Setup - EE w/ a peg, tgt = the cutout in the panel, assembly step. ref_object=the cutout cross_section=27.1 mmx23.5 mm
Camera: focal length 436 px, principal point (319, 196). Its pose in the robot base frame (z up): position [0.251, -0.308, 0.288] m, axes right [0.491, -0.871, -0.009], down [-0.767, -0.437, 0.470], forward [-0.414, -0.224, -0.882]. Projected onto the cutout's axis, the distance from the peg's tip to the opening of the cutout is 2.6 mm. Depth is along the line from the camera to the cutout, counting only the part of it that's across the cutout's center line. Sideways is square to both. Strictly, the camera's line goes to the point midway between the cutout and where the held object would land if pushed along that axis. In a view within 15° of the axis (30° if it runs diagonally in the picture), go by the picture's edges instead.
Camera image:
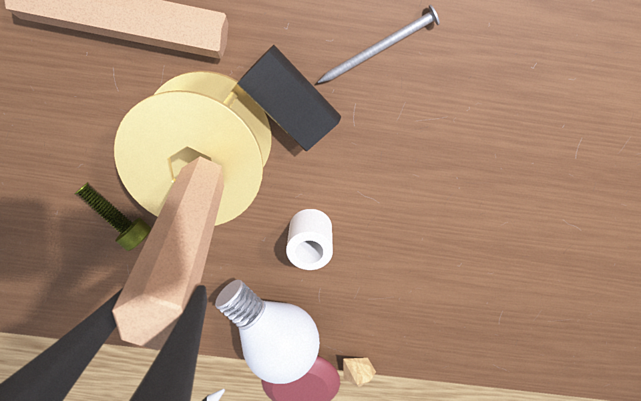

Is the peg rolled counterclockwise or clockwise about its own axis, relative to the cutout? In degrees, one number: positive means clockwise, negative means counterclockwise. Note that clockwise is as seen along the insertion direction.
0
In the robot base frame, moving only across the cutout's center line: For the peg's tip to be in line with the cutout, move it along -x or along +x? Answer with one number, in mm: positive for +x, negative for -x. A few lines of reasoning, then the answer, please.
Move right ≈ -7.6 mm, along [-0.08, -1.00, 0.00]
Move to the far side ≈ 1.7 mm, along [-1.00, 0.08, 0.00]
x: -7.6 × -0.08 + 1.7 × -1.0 = -1.1 mm
=> -1.1
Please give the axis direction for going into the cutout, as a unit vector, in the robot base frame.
[0.00, 0.00, -1.00]
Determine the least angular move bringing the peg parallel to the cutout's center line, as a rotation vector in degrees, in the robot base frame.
[-4, -3, 0]
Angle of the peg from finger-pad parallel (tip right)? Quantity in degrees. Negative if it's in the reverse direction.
-5
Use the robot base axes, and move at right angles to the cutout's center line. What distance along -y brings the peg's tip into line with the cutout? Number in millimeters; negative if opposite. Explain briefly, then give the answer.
Move right ≈ -7.6 mm, along [-0.08, -1.00, 0.00]
Move to the far side ≈ 1.7 mm, along [-1.00, 0.08, 0.00]
y: -7.6 × -1.0 + 1.7 × 0.08 = 7.7 mm
=> -7.7
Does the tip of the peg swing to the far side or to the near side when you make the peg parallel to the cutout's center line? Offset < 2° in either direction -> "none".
Near side
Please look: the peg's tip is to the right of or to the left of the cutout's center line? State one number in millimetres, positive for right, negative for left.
7.6
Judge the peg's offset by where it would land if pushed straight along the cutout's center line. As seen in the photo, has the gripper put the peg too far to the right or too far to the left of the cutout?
It has put it too far to the right.
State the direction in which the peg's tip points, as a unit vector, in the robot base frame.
[-0.05, 0.08, -1.00]
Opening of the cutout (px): (191, 169)
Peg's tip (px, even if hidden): (203, 176)
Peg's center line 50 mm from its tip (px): (186, 223)
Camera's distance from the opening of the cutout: 25.4 cm
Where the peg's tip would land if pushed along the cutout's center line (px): (204, 174)
